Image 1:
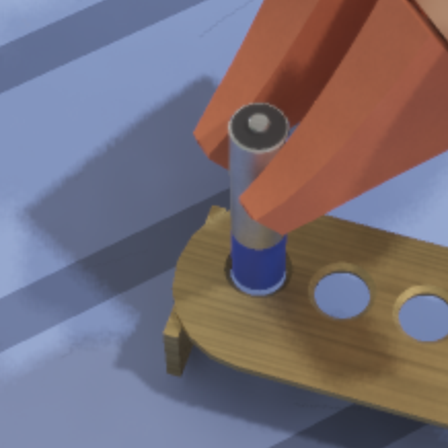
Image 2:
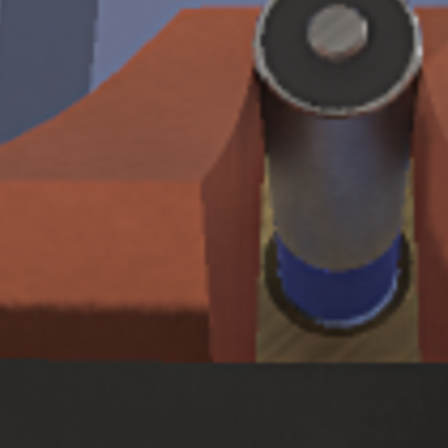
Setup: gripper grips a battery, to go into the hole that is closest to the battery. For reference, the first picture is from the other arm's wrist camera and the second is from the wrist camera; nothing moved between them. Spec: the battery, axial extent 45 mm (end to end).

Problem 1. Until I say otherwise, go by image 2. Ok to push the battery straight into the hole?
Yes. It's lined up and straight, so guide it straight in.
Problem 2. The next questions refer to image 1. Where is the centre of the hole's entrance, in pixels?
(258, 268)
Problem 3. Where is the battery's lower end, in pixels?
(258, 268)
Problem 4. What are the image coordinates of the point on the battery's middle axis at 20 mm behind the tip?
(258, 208)
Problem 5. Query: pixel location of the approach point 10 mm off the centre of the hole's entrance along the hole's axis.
(258, 239)
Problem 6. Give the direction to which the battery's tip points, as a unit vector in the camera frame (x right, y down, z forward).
[-0.02, 0.37, 0.93]
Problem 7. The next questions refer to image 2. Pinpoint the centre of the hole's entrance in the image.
(338, 265)
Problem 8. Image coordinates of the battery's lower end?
(338, 265)
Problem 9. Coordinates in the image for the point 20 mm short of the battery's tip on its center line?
(337, 183)
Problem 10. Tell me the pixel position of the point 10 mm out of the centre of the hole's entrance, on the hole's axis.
(338, 227)
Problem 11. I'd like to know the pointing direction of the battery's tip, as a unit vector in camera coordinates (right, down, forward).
[0.00, 0.41, 0.91]
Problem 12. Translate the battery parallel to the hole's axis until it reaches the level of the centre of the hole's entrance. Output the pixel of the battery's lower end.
(338, 266)
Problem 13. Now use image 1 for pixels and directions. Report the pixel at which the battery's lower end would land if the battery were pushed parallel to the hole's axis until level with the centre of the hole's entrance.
(258, 268)
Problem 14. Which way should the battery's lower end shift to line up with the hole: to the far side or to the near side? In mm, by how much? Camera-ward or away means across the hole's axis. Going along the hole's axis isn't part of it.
0.0 mm
